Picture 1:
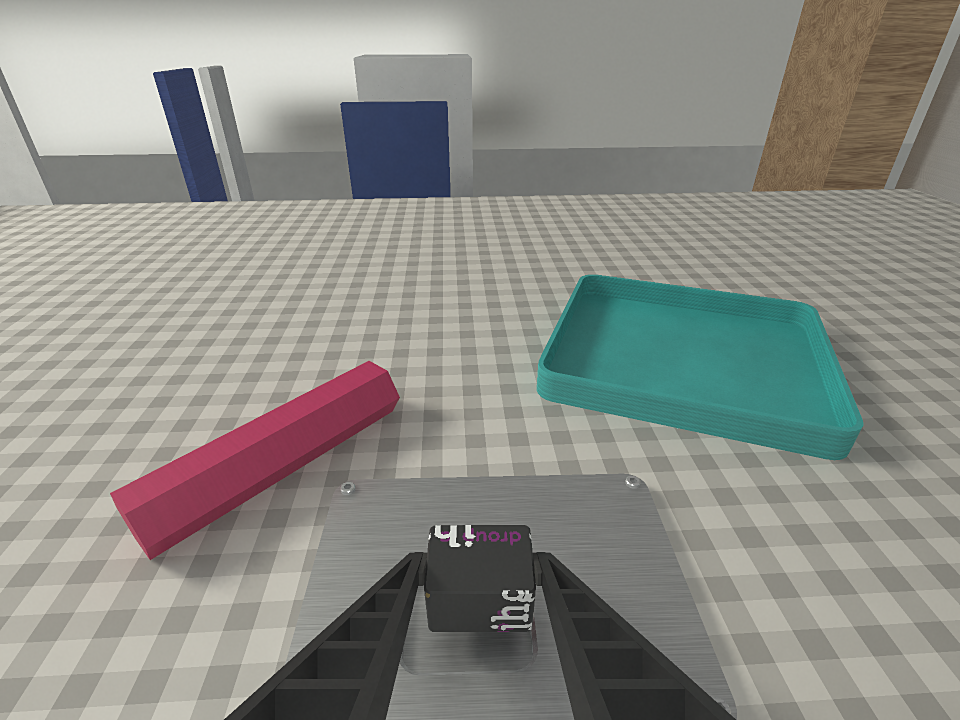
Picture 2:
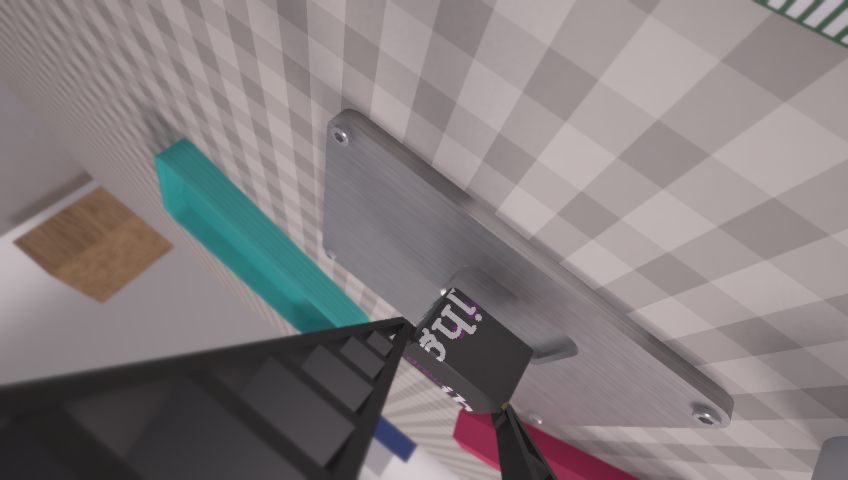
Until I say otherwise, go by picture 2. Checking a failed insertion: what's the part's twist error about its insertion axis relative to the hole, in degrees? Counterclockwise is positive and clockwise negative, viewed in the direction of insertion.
-2°

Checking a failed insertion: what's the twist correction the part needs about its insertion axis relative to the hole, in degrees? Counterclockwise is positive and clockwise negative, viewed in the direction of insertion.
2°

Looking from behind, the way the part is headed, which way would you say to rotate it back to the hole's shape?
Counterclockwise.

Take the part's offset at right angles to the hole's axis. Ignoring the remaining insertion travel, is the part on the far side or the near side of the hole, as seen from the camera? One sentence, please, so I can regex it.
It is on the far side.

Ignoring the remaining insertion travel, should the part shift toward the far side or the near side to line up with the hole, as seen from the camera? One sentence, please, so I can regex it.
It should shift toward the near side.

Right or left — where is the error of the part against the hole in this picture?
Left

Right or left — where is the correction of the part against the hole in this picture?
Right

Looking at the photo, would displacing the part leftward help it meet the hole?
No
